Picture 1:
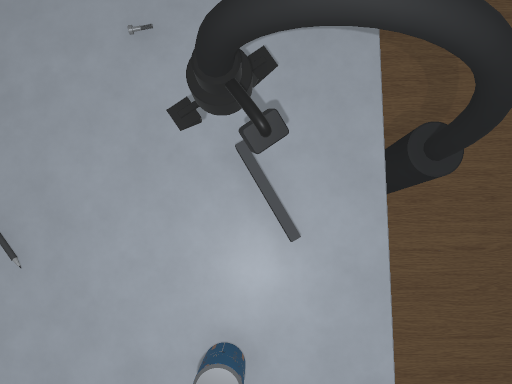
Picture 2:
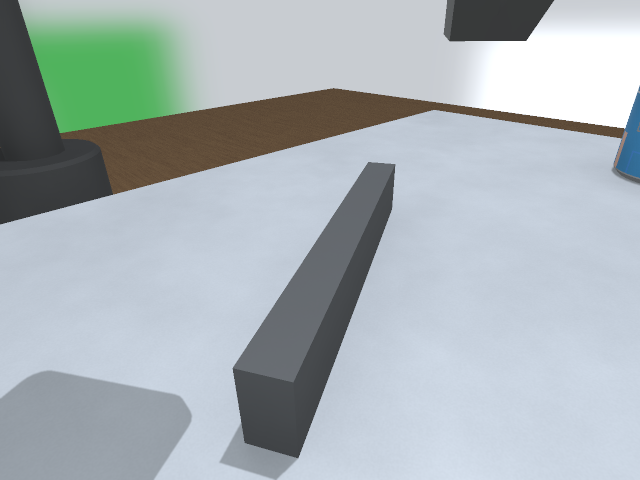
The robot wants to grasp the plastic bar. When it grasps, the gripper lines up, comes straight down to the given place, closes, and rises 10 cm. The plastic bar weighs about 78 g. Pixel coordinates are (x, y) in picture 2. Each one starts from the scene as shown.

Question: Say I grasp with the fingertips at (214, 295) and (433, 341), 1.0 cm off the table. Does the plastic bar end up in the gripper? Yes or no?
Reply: Yes

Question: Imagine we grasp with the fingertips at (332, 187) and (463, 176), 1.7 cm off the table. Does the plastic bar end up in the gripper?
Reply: No.

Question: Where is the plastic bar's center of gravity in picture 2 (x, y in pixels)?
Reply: (346, 254)
